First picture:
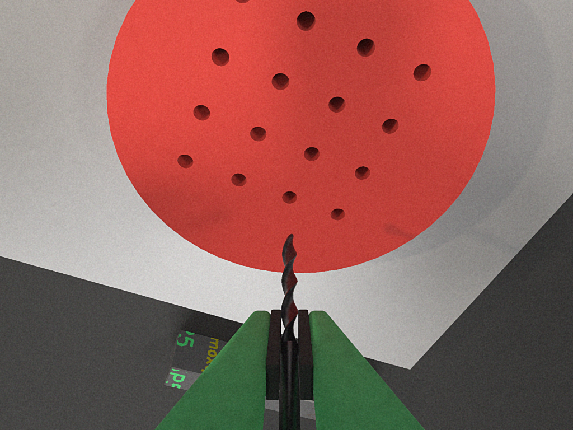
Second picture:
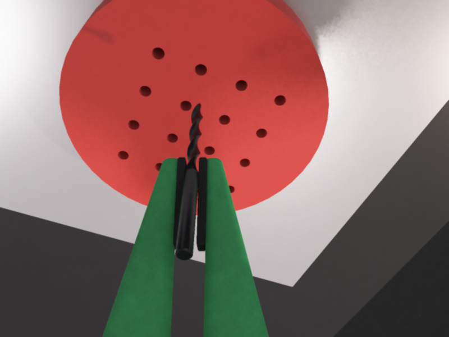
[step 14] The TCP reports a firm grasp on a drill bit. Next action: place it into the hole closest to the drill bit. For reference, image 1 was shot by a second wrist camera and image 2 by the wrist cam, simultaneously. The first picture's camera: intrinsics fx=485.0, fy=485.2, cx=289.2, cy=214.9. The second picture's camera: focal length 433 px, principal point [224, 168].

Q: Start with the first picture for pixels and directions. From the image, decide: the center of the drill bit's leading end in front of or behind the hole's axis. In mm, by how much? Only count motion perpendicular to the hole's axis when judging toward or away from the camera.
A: 3 mm in front
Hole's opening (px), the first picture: [289, 197]
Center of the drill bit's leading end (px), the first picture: [289, 239]
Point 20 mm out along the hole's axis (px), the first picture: [289, 236]
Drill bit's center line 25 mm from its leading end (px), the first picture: [289, 306]
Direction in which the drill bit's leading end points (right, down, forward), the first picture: [0.00, -0.59, 0.80]
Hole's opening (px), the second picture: [200, 69]
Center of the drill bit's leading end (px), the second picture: [198, 108]
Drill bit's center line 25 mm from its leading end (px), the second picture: [194, 149]
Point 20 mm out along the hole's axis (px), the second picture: [198, 94]
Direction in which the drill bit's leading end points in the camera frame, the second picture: [0.00, -0.61, 0.79]
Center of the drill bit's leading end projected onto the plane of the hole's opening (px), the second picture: [201, 76]
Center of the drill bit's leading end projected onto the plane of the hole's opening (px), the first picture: [289, 190]
